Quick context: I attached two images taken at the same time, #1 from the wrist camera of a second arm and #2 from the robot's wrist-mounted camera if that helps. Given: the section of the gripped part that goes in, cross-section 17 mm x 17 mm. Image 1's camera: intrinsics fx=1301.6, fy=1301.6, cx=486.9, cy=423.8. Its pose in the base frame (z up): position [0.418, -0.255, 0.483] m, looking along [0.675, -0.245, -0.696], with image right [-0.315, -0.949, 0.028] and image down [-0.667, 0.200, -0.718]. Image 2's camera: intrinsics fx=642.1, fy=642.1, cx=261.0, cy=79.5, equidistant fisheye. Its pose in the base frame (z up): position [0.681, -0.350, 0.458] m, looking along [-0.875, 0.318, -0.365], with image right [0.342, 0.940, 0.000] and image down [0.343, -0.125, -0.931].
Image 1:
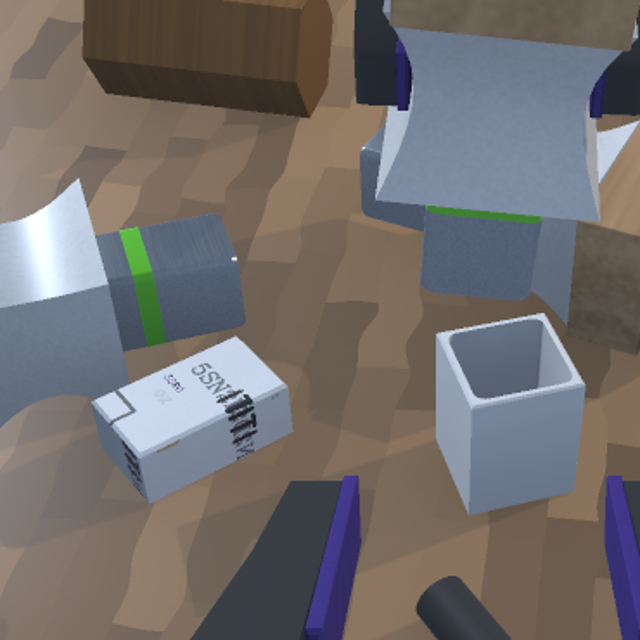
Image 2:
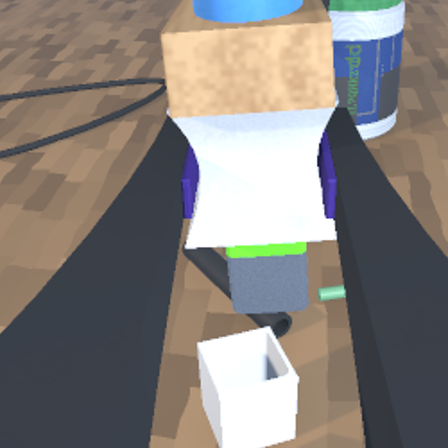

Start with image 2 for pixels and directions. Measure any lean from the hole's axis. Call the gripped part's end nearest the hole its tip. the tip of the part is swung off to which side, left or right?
right
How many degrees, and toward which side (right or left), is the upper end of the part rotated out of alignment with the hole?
4.0° to the left
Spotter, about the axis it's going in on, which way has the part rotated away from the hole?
Clockwise
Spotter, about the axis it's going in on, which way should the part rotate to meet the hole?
Counterclockwise
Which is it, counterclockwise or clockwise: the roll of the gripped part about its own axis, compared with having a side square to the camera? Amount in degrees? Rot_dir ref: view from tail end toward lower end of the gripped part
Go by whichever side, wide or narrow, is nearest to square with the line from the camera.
clockwise, 2.1°
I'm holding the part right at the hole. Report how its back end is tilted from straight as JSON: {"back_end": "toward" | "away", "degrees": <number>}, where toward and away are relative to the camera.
{"back_end": "away", "degrees": 4.0}
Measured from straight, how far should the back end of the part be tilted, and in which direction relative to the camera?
4.0°, toward the camera
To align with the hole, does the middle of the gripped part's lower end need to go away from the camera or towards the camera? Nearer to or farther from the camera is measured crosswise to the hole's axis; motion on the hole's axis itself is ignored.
towards
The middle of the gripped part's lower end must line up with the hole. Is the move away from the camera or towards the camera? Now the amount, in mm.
towards, 1.7 mm
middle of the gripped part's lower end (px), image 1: [476, 261]
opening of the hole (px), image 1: [509, 357]
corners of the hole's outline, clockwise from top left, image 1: [445, 335], [540, 316], [576, 380], [476, 401]
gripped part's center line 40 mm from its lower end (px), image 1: [503, 35]
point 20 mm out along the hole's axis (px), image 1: [514, 262]
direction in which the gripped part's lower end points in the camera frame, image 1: [-0.10, 0.66, 0.74]
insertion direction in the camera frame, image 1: [-0.03, 0.72, 0.70]
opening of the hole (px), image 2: [246, 359]
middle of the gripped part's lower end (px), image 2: [270, 291]
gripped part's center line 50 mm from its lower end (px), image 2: [254, 86]
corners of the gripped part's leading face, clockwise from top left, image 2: [237, 273], [303, 270], [307, 310], [234, 314]
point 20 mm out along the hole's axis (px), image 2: [244, 300]
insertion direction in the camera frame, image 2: [0.00, 0.93, 0.36]
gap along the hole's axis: 21.1 mm
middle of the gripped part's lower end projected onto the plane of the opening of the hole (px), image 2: [270, 354]
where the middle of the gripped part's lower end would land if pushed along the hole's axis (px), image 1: [473, 363]
